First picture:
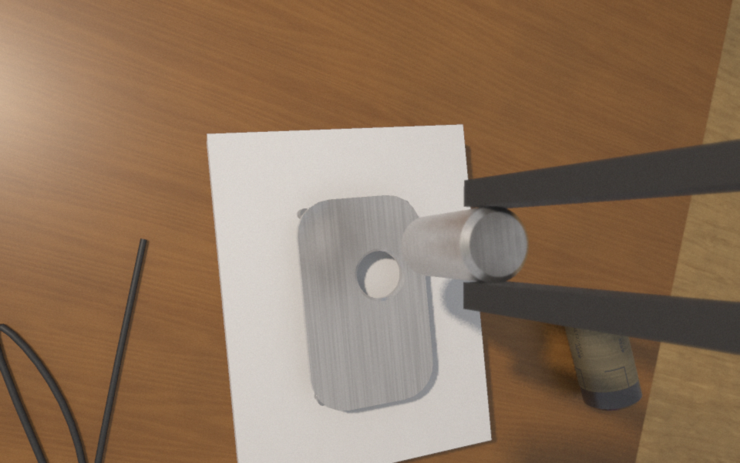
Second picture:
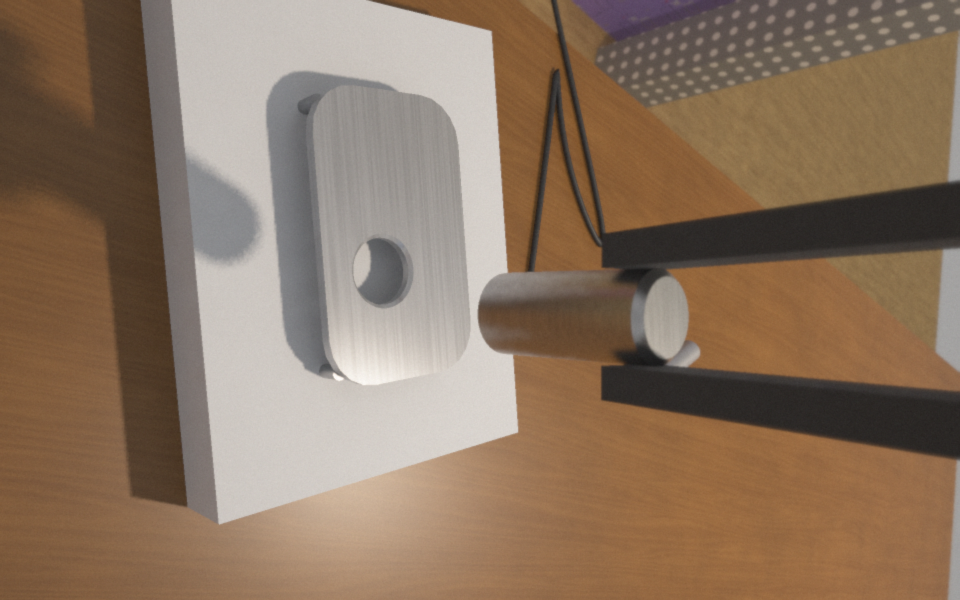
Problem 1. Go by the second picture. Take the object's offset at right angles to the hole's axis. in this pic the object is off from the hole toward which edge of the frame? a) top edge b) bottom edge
b
